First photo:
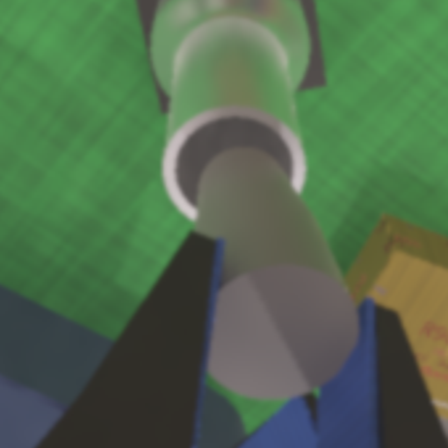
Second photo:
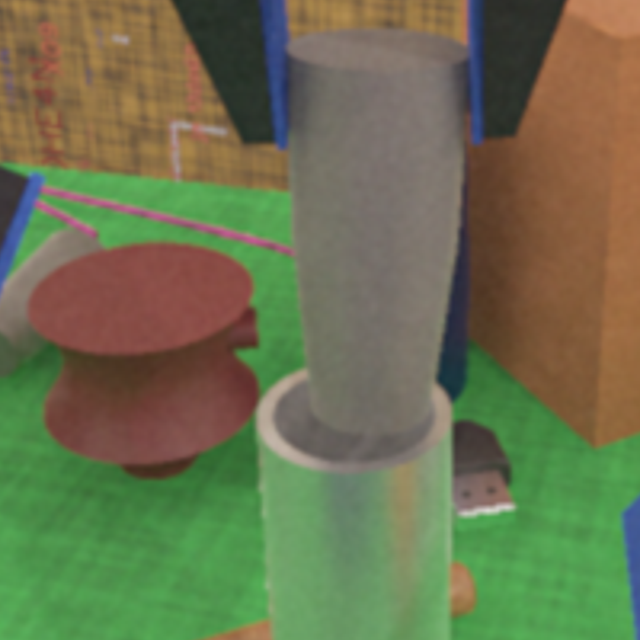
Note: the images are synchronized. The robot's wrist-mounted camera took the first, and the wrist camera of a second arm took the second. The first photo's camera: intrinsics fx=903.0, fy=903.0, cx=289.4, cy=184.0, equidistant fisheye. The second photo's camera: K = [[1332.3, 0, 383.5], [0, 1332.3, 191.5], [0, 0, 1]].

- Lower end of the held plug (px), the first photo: (242, 187)
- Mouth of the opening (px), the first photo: (234, 170)
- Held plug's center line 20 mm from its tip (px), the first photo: (256, 243)
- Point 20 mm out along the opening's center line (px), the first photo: (236, 233)
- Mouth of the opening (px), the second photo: (354, 412)
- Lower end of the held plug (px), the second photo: (370, 404)
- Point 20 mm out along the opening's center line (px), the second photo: (350, 271)
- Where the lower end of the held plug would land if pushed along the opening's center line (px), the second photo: (370, 418)
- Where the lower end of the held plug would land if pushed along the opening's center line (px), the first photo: (242, 181)
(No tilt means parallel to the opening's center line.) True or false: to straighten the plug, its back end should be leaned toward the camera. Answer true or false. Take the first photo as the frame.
false
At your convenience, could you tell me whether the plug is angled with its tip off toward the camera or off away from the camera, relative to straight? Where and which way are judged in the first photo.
Away
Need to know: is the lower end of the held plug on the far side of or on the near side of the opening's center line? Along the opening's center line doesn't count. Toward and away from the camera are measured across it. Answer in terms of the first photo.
Far side
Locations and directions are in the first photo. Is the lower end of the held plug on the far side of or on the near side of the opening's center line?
Far side
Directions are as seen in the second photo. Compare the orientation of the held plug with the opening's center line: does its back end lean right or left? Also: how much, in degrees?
2° right
